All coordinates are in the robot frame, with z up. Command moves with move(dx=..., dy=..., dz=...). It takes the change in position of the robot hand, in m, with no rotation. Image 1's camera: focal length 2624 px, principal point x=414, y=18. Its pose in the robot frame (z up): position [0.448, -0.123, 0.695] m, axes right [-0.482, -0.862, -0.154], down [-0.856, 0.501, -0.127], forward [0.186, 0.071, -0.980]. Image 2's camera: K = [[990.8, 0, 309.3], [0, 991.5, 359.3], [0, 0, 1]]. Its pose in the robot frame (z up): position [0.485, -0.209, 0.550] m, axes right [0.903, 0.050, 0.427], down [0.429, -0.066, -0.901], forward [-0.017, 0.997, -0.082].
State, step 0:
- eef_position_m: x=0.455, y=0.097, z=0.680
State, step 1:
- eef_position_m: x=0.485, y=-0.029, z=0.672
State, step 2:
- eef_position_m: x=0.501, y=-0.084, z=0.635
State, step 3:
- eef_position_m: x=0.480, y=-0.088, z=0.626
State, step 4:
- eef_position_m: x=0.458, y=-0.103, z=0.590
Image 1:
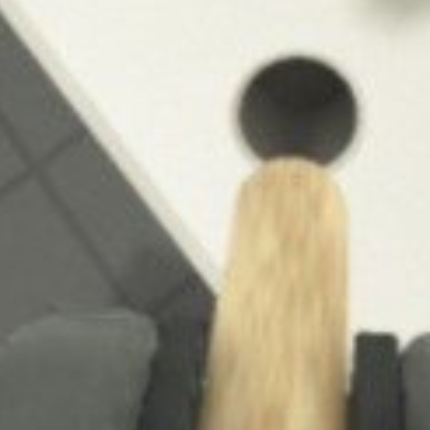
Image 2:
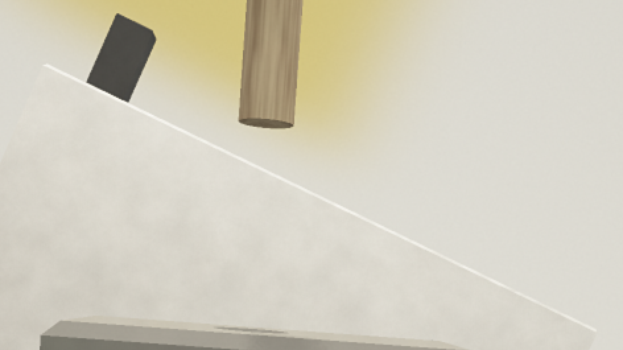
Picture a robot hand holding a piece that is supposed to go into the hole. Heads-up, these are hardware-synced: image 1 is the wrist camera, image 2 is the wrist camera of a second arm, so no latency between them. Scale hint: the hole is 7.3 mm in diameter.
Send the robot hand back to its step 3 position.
move(dx=0.022, dy=0.015, dz=0.036)

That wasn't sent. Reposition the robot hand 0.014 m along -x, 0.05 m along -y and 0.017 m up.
move(dx=-0.014, dy=-0.050, dz=0.017)
